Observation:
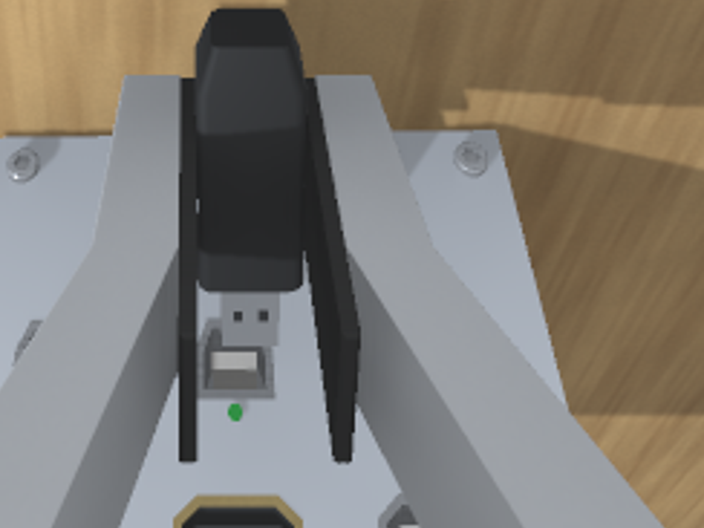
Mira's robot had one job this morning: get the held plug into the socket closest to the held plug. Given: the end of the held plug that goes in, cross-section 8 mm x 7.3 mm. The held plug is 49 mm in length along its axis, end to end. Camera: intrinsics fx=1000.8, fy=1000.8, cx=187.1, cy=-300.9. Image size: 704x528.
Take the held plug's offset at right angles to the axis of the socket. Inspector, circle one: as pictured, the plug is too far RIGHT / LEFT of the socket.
Right
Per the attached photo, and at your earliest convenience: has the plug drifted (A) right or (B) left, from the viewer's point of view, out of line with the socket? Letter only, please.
A
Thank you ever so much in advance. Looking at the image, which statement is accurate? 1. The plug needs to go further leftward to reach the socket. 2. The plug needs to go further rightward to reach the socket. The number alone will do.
1
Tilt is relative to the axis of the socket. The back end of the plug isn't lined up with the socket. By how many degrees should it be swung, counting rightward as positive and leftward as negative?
-2°
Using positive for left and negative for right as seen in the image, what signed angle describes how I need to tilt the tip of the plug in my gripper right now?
-2°
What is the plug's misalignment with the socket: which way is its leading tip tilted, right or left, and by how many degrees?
Left, 2 degrees
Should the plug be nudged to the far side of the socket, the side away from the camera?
No
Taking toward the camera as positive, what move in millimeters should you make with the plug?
3.0 mm
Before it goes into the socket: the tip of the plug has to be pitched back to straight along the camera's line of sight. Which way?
Away from the lens
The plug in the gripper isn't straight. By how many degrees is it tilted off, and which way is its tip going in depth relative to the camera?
19°, tip toward the camera
